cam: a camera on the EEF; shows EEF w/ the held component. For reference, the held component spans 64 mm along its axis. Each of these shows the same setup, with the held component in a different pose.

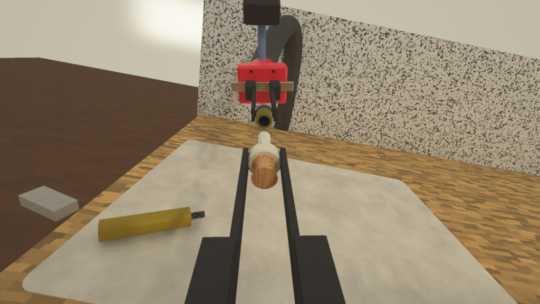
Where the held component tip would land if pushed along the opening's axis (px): (264, 121)
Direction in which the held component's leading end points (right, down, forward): [-0.02, -0.51, 0.86]

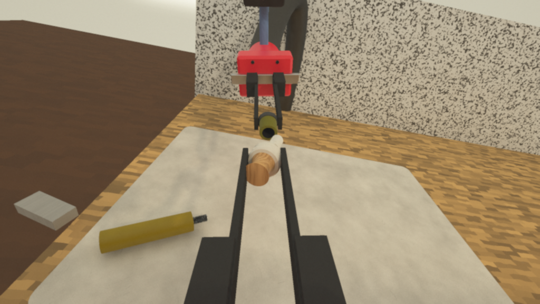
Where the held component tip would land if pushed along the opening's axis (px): (276, 132)
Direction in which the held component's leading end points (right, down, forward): [0.25, -0.41, 0.87]
